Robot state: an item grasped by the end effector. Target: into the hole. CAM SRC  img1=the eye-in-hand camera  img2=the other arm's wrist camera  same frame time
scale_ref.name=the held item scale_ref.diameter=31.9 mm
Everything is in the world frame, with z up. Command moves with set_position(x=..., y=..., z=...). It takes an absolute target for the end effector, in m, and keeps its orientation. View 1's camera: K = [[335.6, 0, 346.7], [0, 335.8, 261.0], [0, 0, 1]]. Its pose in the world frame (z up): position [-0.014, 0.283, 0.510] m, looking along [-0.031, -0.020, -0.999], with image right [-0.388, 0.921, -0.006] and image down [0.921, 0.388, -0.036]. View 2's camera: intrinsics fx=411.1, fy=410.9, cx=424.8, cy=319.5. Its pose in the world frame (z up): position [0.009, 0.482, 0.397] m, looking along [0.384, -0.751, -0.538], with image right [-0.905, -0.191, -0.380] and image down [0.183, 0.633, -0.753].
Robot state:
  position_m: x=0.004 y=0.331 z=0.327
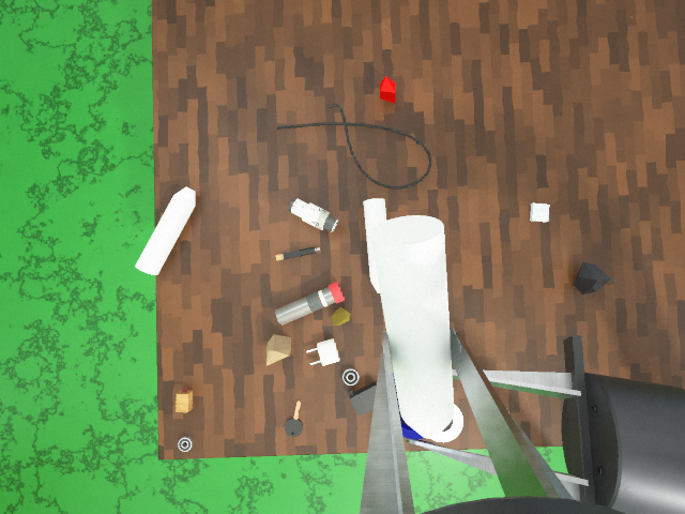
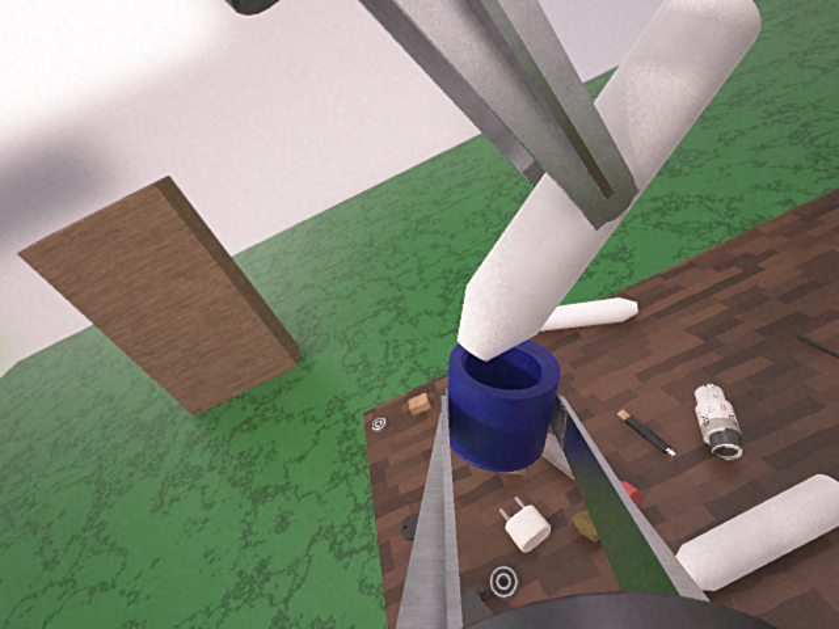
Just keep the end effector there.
set_position(x=0.004, y=0.331, z=0.327)
